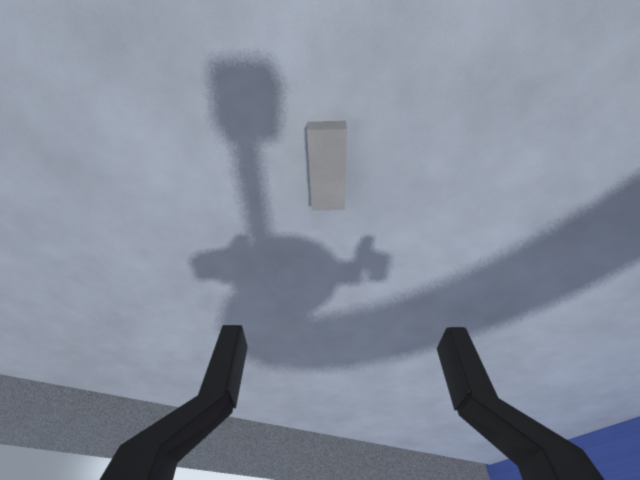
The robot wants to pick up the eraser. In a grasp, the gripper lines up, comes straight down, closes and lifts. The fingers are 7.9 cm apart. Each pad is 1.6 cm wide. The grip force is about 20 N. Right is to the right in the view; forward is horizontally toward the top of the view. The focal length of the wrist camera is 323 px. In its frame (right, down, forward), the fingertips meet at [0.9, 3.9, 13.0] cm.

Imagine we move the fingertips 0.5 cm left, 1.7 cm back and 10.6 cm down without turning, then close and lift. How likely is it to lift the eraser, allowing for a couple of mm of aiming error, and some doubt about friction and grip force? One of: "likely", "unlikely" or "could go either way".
could go either way

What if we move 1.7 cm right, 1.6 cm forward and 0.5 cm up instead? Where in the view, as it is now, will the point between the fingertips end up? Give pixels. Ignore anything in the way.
[391, 324]

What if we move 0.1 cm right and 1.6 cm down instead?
[343, 304]
